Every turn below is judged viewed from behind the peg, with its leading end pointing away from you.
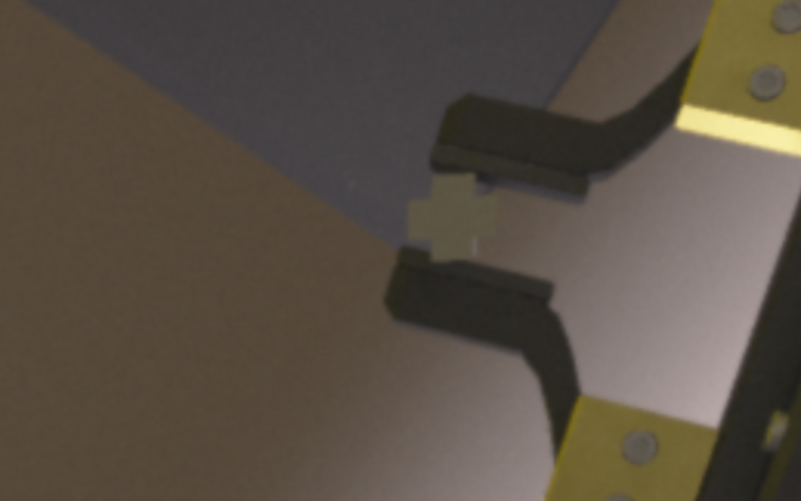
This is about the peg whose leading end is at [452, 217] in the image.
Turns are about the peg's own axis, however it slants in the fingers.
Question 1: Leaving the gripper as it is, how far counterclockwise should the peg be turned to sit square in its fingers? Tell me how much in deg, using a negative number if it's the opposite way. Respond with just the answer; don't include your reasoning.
17
